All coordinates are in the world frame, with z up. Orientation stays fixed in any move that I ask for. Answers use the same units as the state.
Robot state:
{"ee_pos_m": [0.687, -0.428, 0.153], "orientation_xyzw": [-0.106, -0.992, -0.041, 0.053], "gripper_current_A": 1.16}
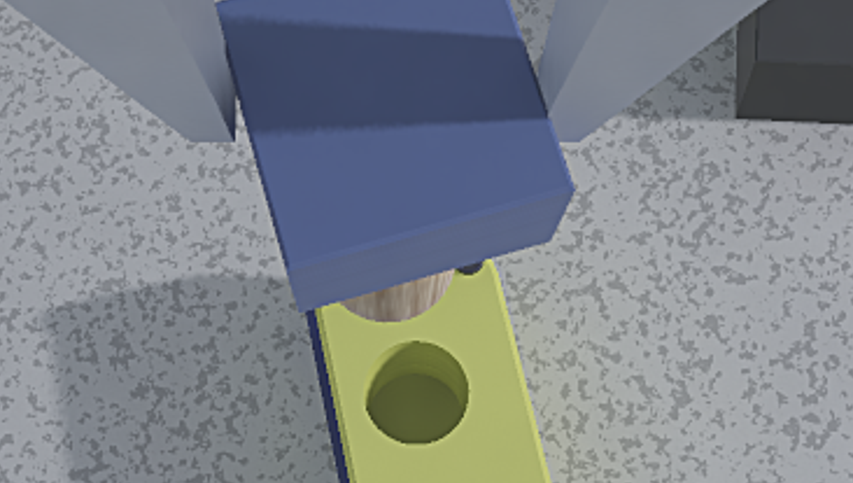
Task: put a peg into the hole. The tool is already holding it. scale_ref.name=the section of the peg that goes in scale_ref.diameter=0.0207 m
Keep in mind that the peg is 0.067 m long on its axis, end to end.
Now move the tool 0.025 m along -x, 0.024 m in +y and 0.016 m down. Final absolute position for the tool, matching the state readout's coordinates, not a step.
[0.662, -0.404, 0.137]
